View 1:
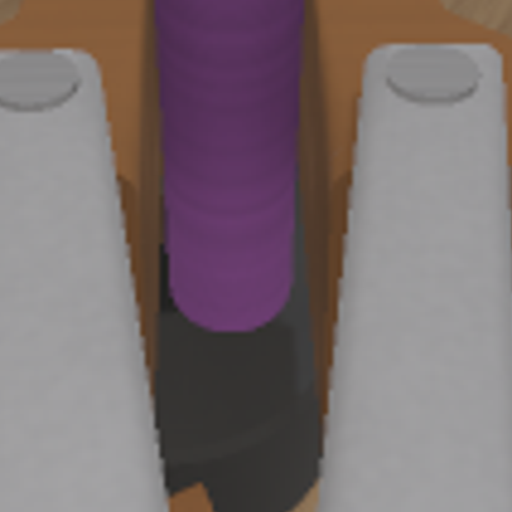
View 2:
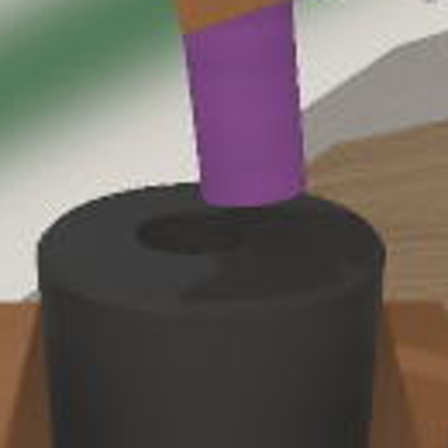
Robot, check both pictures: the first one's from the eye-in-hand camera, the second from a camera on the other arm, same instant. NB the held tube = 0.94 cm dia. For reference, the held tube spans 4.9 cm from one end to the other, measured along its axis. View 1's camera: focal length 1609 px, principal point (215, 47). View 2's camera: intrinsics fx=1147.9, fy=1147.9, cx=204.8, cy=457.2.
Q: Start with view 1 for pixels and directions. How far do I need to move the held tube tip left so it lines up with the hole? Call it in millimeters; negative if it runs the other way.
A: 4.9
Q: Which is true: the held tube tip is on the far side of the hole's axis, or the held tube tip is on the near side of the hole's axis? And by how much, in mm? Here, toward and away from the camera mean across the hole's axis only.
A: 4.0 mm to the near side
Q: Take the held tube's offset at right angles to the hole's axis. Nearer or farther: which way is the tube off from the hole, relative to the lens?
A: Nearer
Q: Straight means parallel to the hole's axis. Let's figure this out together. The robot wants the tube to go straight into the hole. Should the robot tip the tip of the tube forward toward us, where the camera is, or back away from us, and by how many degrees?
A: Back away from us, 7 degrees.
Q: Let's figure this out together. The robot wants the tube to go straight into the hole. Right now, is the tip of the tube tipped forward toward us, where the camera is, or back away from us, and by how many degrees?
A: Forward toward us, 7 degrees.
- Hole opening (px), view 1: (166, 252)
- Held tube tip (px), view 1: (230, 279)
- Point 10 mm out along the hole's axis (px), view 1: (161, 190)
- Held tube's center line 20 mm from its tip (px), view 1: (229, 114)
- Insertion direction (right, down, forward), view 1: [0.01, 0.57, 0.82]
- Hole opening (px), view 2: (193, 232)
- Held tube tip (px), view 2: (254, 190)
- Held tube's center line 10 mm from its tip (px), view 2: (243, 76)
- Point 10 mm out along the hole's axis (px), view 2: (193, 119)
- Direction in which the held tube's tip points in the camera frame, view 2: [0.12, 0.87, 0.47]
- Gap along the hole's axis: 2.7 mm
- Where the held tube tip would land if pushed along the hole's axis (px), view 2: (253, 219)
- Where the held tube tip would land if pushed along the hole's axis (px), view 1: (230, 295)
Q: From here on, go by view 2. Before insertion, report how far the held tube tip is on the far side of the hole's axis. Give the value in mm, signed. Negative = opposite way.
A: 3.3
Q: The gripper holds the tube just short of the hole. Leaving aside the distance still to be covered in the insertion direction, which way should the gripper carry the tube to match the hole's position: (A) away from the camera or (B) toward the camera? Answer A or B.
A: B
